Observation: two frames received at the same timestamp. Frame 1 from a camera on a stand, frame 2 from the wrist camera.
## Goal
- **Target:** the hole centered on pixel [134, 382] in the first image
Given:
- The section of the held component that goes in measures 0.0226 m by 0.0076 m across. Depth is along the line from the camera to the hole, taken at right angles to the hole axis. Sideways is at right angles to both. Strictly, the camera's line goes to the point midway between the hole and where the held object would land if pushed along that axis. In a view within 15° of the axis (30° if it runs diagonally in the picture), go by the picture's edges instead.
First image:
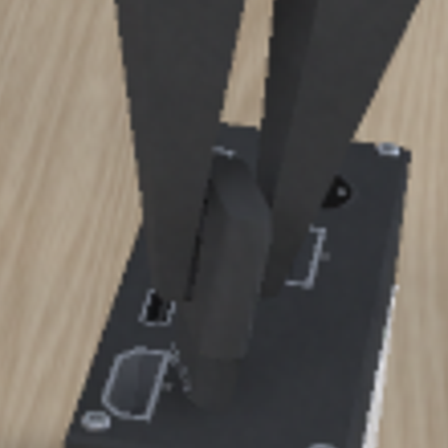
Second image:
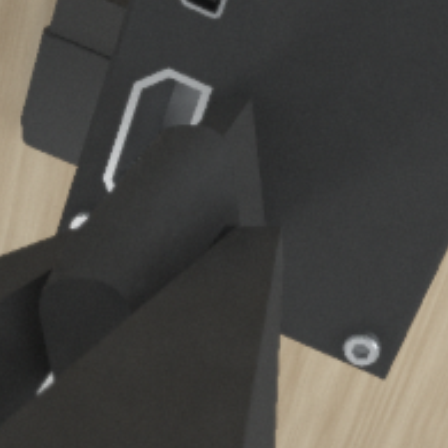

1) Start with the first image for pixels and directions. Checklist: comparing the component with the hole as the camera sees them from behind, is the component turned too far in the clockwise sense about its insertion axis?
No
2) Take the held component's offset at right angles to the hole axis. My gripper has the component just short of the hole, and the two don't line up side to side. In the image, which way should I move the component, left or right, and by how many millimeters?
Left, 12.8 mm
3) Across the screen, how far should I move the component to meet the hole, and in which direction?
12.8 mm to the left
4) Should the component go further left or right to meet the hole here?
left
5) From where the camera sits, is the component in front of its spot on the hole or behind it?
behind
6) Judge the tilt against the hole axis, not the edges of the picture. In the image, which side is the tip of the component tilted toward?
Left
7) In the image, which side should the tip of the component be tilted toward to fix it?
Right
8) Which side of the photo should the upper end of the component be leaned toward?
The left.
